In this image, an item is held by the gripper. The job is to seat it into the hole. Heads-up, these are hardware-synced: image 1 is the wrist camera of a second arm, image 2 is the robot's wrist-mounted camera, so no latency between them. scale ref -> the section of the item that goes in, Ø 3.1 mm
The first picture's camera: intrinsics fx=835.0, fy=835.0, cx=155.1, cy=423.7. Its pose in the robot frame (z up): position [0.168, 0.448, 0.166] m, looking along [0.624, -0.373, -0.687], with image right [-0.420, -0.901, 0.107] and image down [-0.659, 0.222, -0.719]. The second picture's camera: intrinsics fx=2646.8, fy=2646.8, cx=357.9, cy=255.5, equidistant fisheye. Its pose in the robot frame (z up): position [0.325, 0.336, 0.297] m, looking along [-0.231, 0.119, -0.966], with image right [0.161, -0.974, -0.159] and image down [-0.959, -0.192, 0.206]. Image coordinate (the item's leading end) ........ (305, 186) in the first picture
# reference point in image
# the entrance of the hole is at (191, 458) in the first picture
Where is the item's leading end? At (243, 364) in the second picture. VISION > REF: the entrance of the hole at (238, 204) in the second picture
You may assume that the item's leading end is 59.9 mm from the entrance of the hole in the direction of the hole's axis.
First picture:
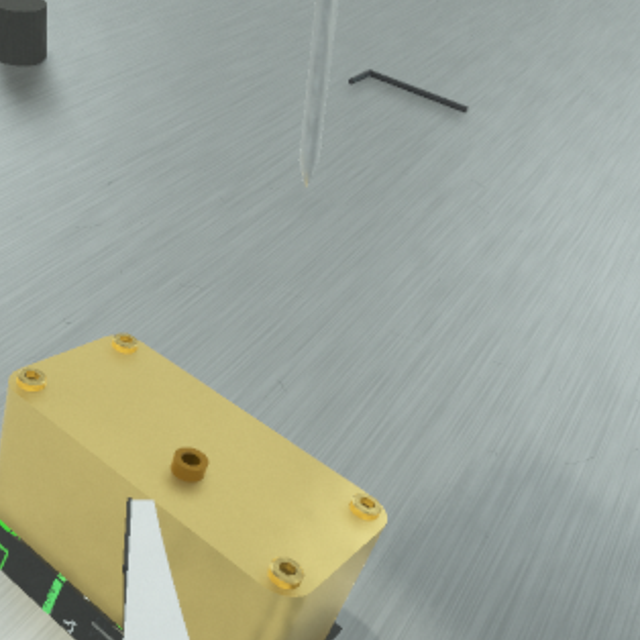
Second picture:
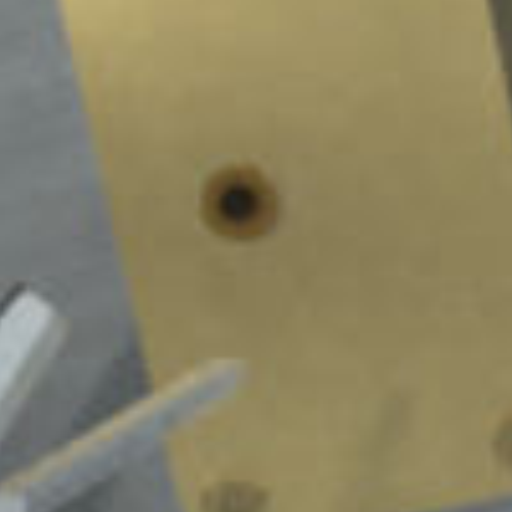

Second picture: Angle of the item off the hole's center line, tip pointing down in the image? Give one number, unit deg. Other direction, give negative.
0

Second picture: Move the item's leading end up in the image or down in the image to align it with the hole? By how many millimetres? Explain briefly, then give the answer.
Tip at (243, 364), hole at (238, 204)
Gap along the axis ≈ 59.9 mm
Pushed straight in, it lands at (269, 235)
Its miss has a component of 31.1 px down in the image
Scale that way ≈ 9.94 px/mm
Offset = 31.1 / 9.94 = 3.1 mm
=> up, 3.1 mm

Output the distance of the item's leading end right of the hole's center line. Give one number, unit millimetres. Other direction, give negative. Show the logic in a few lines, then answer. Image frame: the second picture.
Tip at (243, 364), hole at (238, 204)
Gap along the axis ≈ 59.9 mm
Pushed straight in, it lands at (269, 235)
Its miss has a component of 30.5 px right
Scale that way ≈ 10.06 px/mm
Offset = 30.5 / 10.06 = 3.0 mm
=> 3.0

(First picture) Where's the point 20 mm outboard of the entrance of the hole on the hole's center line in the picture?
(216, 378)

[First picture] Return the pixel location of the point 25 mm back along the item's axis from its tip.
(323, 28)

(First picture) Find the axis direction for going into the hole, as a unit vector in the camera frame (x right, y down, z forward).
[-0.22, 0.78, 0.58]

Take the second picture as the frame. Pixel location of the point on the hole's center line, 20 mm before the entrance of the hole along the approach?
(228, 238)

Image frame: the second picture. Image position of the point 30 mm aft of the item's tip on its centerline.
(89, 458)

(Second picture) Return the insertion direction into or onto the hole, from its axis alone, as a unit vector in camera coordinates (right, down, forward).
[0.00, -0.17, 0.98]

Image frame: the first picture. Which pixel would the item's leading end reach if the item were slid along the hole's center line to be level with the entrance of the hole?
(211, 464)
